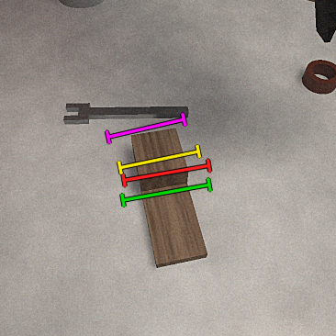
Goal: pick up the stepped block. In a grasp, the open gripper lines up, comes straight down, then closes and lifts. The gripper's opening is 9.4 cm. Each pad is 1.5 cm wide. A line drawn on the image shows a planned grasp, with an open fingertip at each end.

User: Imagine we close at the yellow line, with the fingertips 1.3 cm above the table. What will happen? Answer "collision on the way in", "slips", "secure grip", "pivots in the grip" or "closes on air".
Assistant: secure grip
